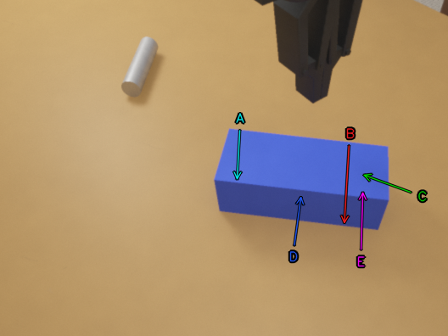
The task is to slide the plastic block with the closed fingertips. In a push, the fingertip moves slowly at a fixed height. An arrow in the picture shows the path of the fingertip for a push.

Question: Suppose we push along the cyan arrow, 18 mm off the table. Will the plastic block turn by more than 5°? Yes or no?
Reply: Yes
